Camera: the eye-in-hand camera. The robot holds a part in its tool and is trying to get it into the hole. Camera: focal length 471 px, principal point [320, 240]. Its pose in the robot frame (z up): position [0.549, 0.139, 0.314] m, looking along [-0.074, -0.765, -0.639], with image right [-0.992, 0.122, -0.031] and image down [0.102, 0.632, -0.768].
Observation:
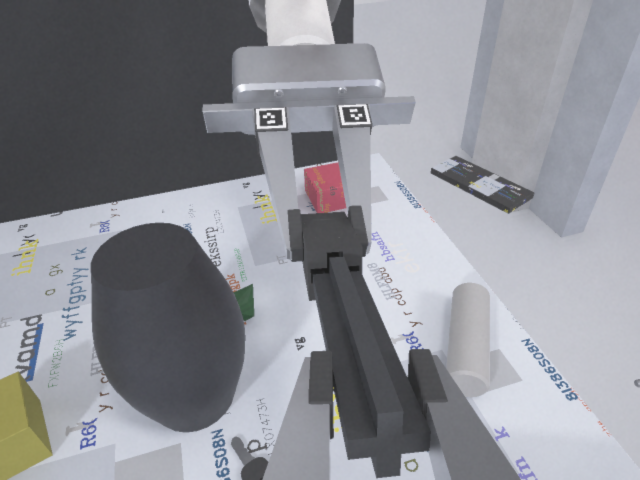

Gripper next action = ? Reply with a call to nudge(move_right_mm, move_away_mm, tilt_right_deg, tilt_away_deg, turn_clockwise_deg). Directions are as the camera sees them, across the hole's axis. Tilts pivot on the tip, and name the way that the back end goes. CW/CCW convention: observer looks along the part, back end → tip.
nudge(-0.1, 0.3, 0, 0, 0)

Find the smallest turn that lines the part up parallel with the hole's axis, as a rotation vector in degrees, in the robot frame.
[0, 0, 0]

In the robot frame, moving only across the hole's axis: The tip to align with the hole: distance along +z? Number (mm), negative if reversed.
-0.3

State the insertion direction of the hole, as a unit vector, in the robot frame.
[0.00, -0.95, -0.31]

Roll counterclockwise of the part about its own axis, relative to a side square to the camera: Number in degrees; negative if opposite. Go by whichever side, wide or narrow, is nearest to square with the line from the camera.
-15
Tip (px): [337, 279]
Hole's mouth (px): [335, 274]
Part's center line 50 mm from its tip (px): [359, 351]
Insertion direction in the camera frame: [-0.11, -0.36, 0.93]
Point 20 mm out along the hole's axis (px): [342, 297]
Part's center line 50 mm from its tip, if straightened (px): [359, 351]
